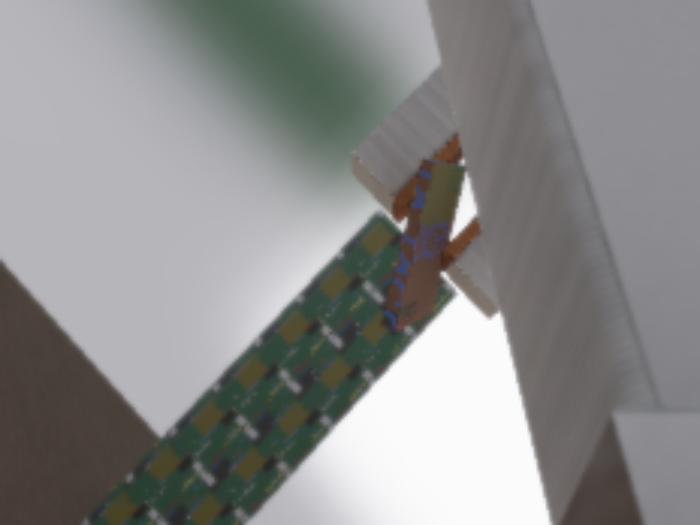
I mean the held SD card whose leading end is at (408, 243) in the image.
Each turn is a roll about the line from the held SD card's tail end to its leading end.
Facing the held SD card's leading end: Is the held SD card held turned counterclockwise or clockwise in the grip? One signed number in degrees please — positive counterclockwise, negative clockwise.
+28
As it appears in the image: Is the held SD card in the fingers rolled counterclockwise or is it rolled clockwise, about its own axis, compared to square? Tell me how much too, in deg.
counterclockwise, 28 degrees
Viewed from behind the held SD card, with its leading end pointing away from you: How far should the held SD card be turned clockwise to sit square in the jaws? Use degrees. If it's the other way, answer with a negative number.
-28
